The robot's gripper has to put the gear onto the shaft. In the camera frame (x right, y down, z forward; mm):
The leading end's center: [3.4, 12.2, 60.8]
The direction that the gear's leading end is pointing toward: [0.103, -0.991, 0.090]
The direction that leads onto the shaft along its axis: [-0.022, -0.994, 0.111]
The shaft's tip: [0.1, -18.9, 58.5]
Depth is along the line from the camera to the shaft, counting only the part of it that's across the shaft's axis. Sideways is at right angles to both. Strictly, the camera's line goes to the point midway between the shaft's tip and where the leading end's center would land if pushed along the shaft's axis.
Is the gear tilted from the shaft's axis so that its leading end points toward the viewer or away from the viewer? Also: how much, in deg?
Toward, 1 degree
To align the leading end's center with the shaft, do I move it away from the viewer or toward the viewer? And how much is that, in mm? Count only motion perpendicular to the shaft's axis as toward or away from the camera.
Toward, 5.8 mm
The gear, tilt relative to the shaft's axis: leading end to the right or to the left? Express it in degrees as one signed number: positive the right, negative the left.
7
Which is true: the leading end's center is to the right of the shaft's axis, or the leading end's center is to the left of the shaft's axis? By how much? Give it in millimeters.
Right, 2.4 mm
